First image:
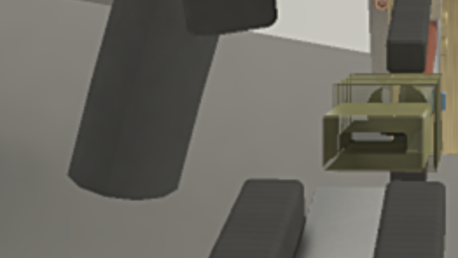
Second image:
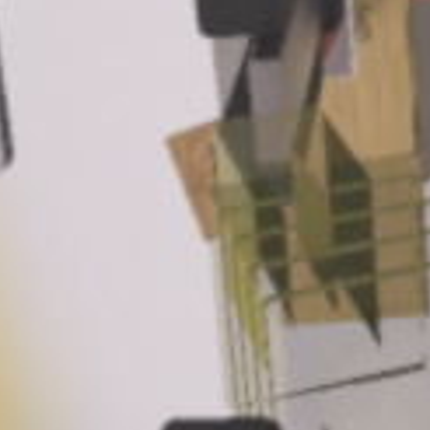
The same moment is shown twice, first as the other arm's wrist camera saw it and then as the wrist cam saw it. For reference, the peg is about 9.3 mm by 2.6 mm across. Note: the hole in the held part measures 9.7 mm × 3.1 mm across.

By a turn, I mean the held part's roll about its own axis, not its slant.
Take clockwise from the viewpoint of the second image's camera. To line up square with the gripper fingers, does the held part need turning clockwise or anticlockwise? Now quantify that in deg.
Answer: anticlockwise, 2 deg
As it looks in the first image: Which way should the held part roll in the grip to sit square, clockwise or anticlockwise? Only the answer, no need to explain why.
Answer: clockwise
